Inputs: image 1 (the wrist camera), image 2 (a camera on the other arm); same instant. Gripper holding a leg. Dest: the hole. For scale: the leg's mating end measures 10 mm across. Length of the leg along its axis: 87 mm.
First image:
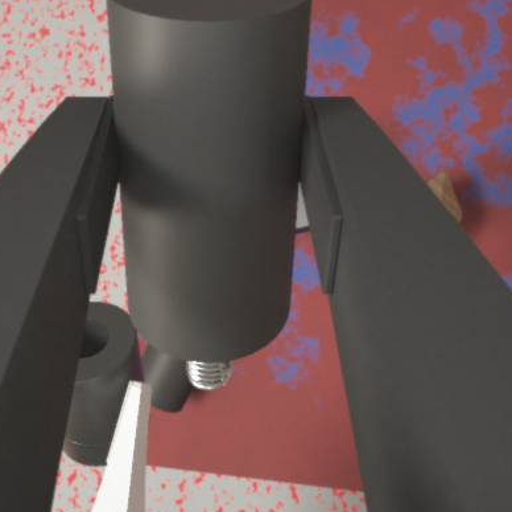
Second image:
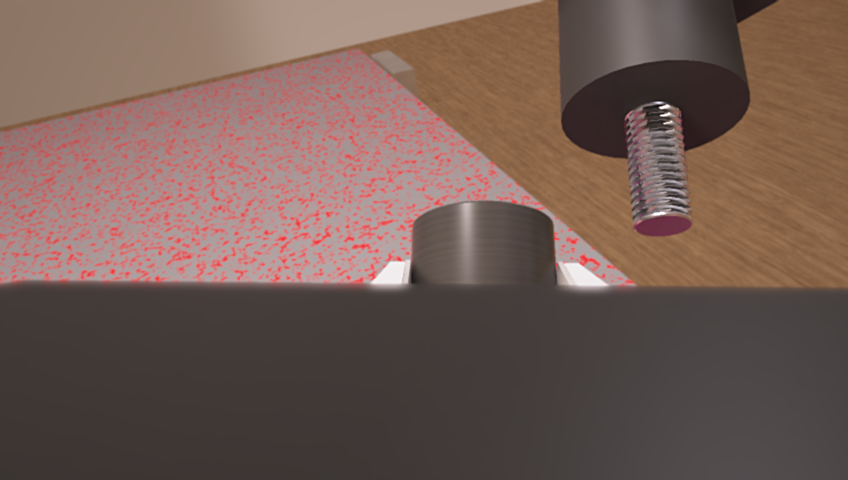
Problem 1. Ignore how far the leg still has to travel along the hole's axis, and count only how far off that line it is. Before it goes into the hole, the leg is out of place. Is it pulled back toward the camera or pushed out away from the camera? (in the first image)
Pulled back

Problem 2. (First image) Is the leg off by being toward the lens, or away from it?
Toward the lens, 16.1 mm.

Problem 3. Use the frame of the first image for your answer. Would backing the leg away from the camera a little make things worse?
No

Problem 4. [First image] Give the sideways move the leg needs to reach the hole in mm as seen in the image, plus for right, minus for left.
-26.2 mm

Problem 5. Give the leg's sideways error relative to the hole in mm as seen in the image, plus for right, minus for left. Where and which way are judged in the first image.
+26.2 mm

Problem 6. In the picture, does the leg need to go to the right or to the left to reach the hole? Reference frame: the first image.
It needs to go to the left.

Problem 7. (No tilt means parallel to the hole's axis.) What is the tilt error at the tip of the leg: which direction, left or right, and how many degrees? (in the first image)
Left, 3°
